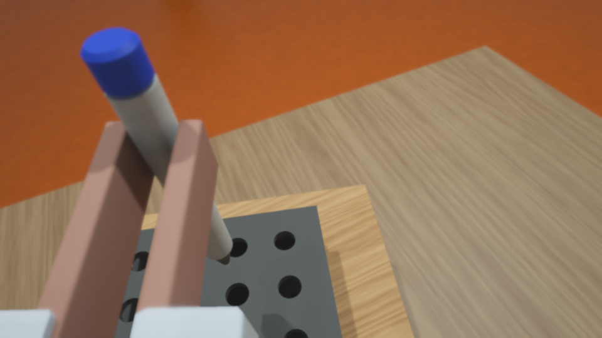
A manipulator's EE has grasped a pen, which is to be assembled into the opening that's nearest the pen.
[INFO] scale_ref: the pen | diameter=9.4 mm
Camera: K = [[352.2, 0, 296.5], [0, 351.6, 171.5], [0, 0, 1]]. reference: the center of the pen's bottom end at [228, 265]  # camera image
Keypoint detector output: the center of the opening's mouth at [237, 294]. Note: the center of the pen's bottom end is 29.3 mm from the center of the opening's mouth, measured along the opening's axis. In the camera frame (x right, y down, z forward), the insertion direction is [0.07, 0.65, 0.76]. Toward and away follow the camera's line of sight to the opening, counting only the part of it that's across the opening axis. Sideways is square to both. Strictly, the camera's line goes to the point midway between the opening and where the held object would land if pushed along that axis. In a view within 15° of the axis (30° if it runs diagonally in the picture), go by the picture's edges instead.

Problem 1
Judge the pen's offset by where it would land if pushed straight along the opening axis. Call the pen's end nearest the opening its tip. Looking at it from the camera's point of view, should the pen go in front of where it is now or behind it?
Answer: behind
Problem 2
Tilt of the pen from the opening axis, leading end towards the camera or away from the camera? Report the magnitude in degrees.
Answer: 1° away
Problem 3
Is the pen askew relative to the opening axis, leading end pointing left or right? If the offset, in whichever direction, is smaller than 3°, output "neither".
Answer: neither
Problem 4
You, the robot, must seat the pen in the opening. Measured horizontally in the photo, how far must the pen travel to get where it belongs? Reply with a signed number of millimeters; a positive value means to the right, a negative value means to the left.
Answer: -1.7 mm
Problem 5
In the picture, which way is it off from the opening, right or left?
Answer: right
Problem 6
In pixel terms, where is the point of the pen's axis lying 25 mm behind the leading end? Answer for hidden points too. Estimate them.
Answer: [208, 229]
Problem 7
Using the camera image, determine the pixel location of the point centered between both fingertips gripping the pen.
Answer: [168, 142]
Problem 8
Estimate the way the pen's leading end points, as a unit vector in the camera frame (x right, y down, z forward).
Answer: [0.08, 0.63, 0.77]
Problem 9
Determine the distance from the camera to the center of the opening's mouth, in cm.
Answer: 15.6 cm
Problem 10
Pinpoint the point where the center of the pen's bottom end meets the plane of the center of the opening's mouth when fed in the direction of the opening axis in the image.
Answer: [243, 297]
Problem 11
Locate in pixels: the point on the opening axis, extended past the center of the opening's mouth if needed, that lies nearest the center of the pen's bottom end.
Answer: [220, 262]
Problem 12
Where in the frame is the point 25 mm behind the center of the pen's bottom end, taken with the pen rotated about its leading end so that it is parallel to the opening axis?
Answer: [209, 227]
